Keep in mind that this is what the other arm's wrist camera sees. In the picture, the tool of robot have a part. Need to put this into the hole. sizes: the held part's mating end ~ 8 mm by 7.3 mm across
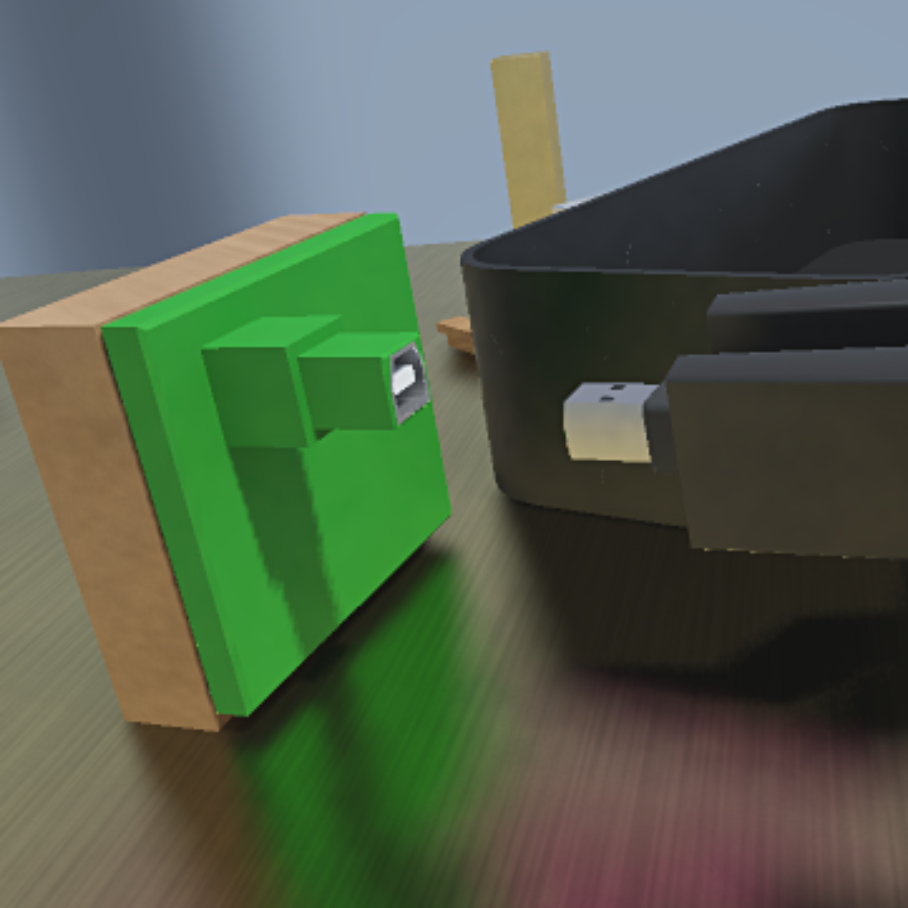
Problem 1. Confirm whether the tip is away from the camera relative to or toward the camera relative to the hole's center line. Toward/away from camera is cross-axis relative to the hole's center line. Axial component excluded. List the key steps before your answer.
Tip at [577, 418], hole at [408, 380]
Gap along the axis ≈ 25.6 mm
Pushed straight in, it lands at [400, 416]
Its miss has a component of 8.7 px toward the camera
Scale that way ≈ 3.64 px/mm
Offset = 8.7 / 3.64 = 2.4 mm
Answer: Toward

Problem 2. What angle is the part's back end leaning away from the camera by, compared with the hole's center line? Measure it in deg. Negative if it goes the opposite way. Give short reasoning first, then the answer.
If it were straight, the part would be seen about 69° from end-on
It's seen about 62° from end-on
Its back end leans 69 - 62 = 7° toward the camera, so its tip points away from the camera
Answer: -7

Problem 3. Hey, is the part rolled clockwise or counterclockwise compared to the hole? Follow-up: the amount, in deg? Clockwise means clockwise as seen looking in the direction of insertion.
Counterclockwise, 5°

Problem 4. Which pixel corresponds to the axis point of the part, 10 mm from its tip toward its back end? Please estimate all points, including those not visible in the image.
[648, 420]

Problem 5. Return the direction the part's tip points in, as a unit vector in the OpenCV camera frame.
[-0.90, -0.08, 0.44]

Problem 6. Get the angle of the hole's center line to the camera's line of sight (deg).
61°
